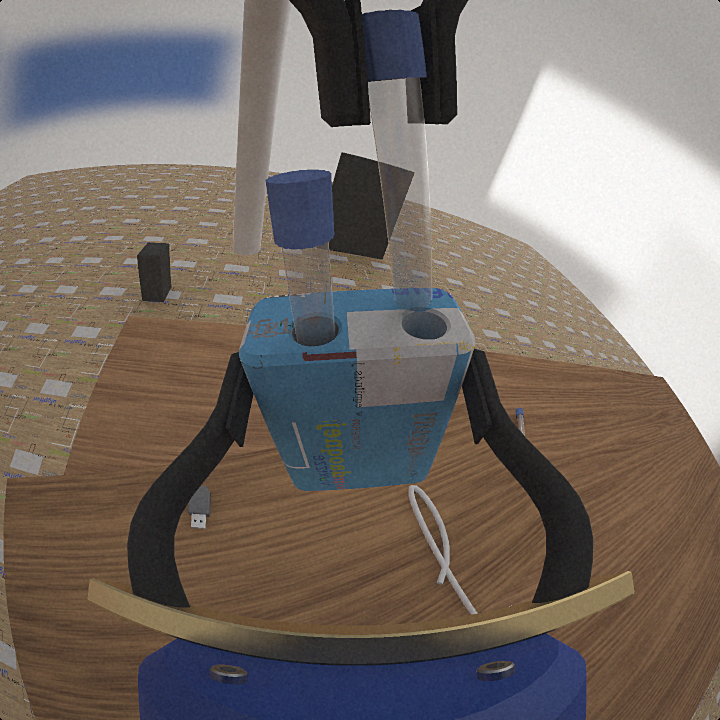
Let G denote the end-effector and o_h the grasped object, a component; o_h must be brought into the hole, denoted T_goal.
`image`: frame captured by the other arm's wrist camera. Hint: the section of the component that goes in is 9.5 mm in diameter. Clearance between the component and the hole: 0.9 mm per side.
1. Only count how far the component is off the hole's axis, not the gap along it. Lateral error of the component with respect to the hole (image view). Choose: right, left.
Left
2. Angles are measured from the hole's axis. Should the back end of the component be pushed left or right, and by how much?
Right, 7°
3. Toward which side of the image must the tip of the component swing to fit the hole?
Left
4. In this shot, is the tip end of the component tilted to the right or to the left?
It's tilted to the right.
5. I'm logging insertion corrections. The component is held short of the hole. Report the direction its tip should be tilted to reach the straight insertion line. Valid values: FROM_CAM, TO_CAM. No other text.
TO_CAM
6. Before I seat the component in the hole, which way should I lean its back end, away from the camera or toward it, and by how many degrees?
Away from the camera, by 6 degrees.
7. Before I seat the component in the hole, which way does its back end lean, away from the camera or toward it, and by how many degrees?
Toward the camera, by 6 degrees.
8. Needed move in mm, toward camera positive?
4.9 mm
